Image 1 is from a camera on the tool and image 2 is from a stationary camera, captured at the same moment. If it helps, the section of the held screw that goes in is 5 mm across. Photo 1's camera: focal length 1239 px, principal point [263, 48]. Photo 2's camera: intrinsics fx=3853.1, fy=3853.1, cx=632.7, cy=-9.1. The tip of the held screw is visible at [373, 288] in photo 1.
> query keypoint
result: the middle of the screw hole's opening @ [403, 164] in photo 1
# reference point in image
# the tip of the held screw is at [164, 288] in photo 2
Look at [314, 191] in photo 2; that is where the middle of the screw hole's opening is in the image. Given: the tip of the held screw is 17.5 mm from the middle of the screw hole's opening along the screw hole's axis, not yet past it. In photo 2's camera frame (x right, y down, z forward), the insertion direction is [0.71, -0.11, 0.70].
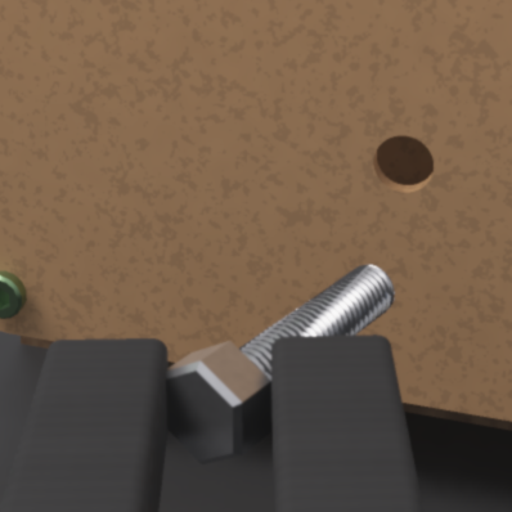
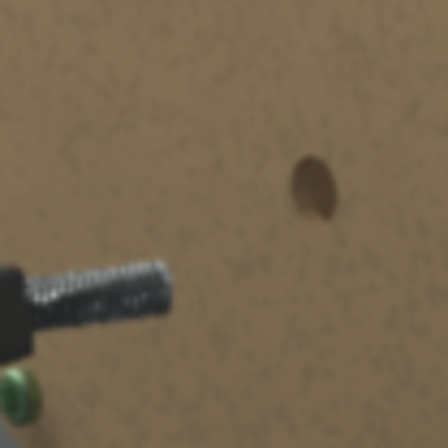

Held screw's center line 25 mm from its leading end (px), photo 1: [213, 404]
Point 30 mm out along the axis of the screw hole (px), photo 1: [351, 292]
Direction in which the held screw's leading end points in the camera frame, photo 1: [0.57, -0.21, 0.80]
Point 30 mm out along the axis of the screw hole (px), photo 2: [40, 244]
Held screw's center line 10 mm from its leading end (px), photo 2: [52, 303]
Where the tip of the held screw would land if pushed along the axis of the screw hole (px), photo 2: [319, 256]
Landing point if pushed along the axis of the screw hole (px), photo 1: [400, 214]
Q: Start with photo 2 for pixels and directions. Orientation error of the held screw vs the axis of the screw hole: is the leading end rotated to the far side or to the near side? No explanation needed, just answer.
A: Near side
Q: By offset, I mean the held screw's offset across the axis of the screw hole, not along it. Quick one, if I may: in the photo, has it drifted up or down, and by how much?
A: Down, 6 mm
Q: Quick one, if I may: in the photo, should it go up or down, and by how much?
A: Up, 6 mm
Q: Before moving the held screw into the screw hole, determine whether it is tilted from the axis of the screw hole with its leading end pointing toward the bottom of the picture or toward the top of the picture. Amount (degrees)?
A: Down, 4.2°
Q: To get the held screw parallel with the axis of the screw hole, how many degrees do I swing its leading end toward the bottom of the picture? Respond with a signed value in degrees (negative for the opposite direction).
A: -4.2
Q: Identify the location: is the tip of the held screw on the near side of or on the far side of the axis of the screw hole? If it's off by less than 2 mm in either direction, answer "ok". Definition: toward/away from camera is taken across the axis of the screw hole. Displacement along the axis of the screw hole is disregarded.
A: ok
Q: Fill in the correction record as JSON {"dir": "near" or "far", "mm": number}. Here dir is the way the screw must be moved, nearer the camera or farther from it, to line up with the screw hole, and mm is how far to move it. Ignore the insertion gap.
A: {"dir": "near", "mm": 1}
